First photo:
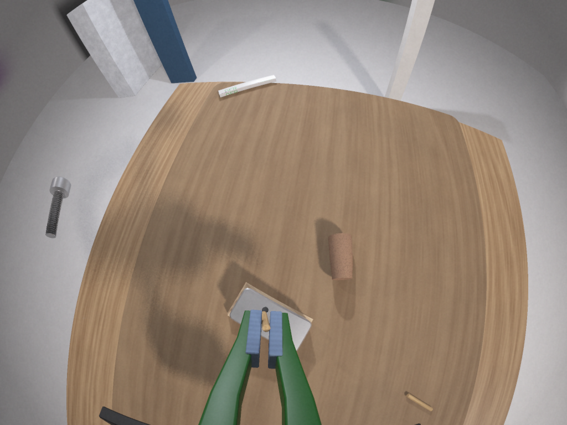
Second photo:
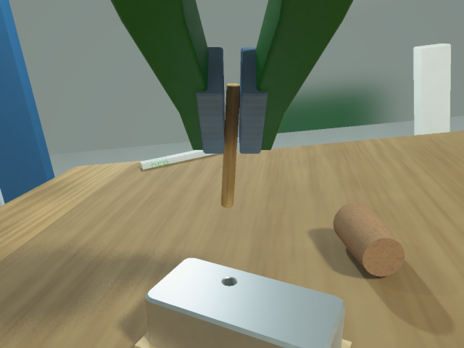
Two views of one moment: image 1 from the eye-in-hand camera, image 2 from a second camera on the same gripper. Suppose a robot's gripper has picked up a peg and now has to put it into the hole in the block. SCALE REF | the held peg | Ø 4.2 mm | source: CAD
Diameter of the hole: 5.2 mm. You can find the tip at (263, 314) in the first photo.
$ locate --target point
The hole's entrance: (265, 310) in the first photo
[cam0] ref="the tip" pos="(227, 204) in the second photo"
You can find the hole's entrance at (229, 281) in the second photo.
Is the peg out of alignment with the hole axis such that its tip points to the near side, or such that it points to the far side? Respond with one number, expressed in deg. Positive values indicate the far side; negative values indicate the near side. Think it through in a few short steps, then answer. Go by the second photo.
If it were straight, the peg would be seen about 66° from end-on
It's seen about 61° from end-on
Its rear end leans 66 - 61 = 5° to the near side, so its tip points to the far side
Answer: 5

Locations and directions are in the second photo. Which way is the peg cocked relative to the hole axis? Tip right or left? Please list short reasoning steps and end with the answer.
Tip at (227, 204)
30 mm back along its center line: (231, 118)
If it were straight, that would be at (226, 115)
The difference has a component of 5.7 px right
At about 3.27 px/mm, that's 5.7 / 3.27 = 1.7 mm
Its rear end leans asin(1.7 / 30) = 3° that way, so its tip points left
Answer: Left

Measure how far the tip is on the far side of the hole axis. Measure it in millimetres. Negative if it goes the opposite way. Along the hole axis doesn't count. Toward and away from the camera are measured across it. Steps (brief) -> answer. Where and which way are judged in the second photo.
Tip at (227, 204), hole at (229, 281)
Gap along the axis ≈ 29.9 mm
Pushed straight in, it lands at (228, 281)
Its miss has a component of 0.3 px to the near side
Scale that way ≈ 1.62 px/mm
Offset = 0.3 / 1.62 = 0.2 mm
Answer: -0.2
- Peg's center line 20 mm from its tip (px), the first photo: (264, 320)
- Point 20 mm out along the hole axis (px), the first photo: (264, 312)
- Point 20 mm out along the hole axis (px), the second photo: (228, 231)
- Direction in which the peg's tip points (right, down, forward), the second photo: [-0.05, 0.91, 0.41]
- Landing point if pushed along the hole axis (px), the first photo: (264, 310)

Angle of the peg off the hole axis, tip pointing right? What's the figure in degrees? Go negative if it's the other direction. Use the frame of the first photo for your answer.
-3

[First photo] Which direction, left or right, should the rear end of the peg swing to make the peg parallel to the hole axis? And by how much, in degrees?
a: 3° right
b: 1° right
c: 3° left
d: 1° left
c
